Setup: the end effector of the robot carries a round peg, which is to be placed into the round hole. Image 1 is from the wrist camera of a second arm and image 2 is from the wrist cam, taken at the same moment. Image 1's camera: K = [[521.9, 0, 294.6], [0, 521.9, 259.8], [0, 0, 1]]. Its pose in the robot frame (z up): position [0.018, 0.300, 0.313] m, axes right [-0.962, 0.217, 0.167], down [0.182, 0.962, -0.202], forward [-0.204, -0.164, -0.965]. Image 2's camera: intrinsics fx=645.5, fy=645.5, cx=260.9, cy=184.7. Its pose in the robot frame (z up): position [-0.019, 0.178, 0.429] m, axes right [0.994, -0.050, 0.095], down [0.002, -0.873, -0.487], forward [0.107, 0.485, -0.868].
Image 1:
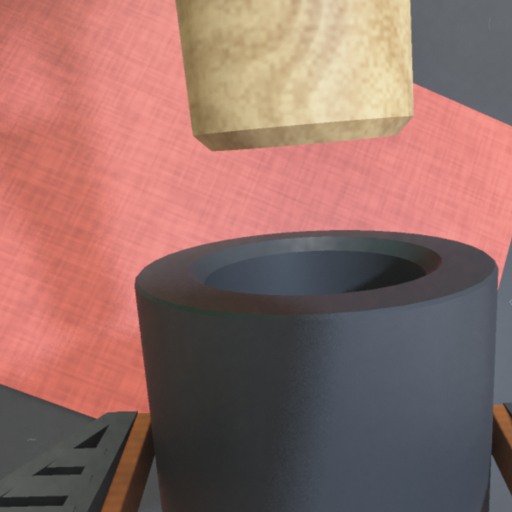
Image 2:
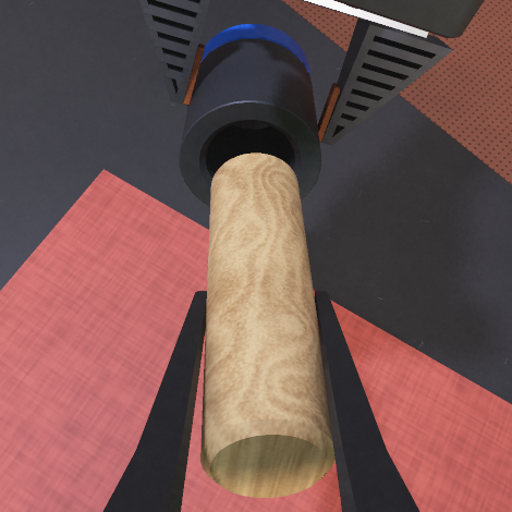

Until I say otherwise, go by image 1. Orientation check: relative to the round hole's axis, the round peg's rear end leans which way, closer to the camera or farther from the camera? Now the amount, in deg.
1° closer
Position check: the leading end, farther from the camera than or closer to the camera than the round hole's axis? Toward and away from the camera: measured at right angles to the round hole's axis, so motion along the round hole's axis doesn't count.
closer
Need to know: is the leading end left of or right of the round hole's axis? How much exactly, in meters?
0.001 m left
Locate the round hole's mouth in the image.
(313, 259)
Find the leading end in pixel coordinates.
(303, 142)
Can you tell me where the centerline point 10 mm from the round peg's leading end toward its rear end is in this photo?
(297, 58)
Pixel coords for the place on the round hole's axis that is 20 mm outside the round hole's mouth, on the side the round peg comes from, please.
(307, 108)
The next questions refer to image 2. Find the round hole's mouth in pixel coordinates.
(250, 163)
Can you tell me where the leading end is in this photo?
(254, 185)
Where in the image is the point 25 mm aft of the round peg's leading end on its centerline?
(257, 238)
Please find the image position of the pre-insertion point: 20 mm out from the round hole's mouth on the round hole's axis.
(249, 200)
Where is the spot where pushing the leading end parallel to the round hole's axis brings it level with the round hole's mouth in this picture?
(255, 156)
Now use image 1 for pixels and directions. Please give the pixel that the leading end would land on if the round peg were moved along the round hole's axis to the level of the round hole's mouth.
(309, 264)
